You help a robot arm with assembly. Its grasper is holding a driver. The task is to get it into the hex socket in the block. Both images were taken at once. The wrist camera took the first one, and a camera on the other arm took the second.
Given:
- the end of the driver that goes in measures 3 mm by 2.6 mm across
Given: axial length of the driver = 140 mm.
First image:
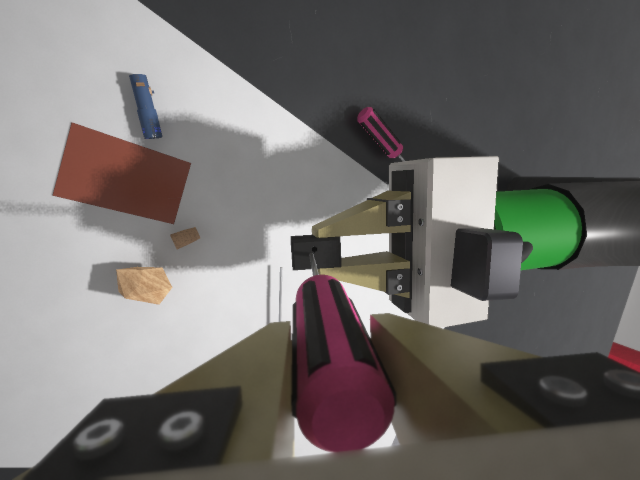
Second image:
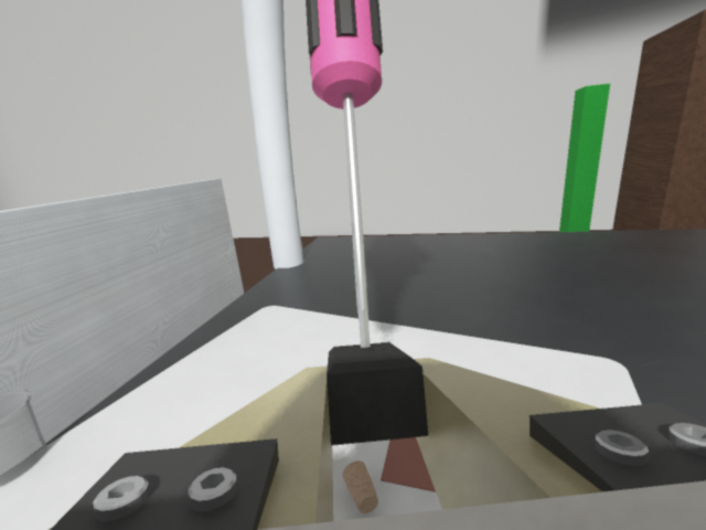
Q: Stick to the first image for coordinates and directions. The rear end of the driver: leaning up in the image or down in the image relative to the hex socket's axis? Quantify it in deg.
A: 0 degrees
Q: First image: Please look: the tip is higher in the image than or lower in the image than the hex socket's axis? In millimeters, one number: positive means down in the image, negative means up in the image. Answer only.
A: 3.3
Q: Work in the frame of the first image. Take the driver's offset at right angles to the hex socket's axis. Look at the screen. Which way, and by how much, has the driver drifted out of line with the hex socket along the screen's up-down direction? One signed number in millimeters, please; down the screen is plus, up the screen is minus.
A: +3.3 mm
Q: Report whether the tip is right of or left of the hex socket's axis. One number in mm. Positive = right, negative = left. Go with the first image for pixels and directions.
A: -2.0
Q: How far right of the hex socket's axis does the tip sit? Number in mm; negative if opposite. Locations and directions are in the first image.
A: -2.0
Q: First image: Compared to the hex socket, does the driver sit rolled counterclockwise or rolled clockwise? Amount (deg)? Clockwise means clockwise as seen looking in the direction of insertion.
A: Unclear from this view: probably between 13 degrees counterclockwise and 63 degrees counterclockwise. I'd look again from closer, or from another side.
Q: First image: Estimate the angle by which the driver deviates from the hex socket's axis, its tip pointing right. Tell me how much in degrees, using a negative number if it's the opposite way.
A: 0
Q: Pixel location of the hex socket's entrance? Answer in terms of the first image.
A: [314, 249]
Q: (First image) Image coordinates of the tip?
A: [311, 254]
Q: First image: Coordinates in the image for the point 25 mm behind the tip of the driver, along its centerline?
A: [313, 265]
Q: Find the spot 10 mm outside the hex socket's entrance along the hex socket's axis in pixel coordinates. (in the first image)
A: [315, 253]
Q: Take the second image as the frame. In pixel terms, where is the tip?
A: [365, 347]
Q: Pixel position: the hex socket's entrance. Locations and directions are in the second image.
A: [378, 349]
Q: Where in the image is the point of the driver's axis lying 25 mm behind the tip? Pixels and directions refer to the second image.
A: [359, 255]
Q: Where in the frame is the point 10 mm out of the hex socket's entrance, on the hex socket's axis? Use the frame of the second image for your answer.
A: [375, 311]
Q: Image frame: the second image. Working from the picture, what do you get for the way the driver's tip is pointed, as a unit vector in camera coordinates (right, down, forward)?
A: [0.07, 0.99, -0.10]
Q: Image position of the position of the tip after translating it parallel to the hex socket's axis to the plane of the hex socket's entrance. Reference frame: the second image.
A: [365, 349]
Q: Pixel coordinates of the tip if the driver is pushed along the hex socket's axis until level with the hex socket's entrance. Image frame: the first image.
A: [311, 254]
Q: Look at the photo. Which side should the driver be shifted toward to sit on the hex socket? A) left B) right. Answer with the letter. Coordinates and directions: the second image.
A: B
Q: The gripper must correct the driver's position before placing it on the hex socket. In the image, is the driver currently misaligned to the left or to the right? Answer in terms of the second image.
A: To the left
